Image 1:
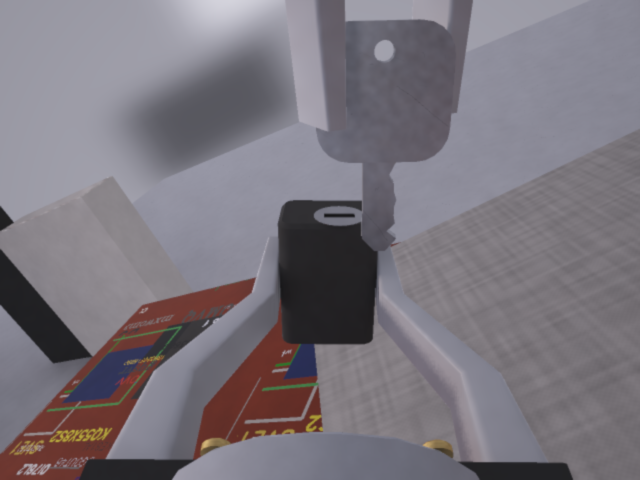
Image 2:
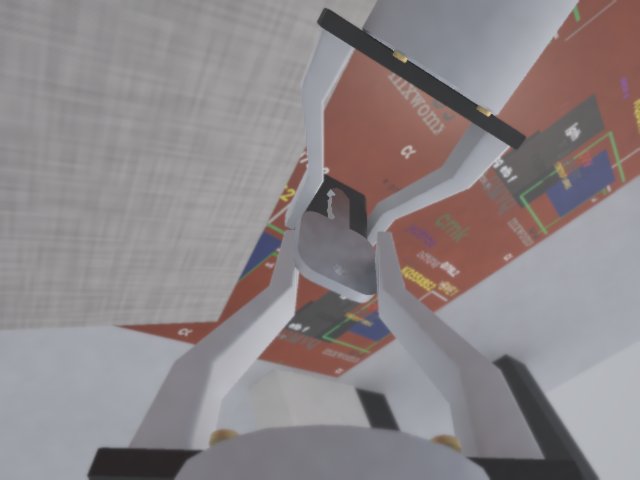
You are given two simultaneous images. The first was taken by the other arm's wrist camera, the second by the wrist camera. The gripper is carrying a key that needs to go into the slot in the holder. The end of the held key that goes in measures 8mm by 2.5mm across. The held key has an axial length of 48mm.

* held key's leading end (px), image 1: [379, 248]
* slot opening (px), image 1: [339, 215]
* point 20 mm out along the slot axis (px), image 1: [340, 143]
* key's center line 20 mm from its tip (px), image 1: [381, 163]
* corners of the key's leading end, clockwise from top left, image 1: [373, 246], [383, 246], [384, 250], [374, 250]
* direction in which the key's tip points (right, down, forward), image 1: [0.02, 0.91, 0.42]
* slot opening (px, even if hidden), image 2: [325, 244]
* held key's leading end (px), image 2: [337, 191]
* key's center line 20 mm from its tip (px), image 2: [337, 226]
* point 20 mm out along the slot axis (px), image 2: [322, 279]
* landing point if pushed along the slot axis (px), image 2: [337, 189]
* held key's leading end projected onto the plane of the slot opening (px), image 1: [378, 254]

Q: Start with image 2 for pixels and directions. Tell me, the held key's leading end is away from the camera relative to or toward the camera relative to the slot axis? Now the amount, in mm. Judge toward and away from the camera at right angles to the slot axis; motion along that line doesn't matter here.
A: toward, 24.9 mm

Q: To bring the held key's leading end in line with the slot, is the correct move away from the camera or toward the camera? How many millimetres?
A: away, 24.9 mm

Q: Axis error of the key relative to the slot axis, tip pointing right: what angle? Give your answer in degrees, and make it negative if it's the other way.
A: -1

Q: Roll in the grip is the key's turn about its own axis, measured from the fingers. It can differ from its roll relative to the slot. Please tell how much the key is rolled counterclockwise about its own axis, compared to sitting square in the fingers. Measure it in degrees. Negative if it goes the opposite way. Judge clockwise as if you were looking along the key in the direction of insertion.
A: -32
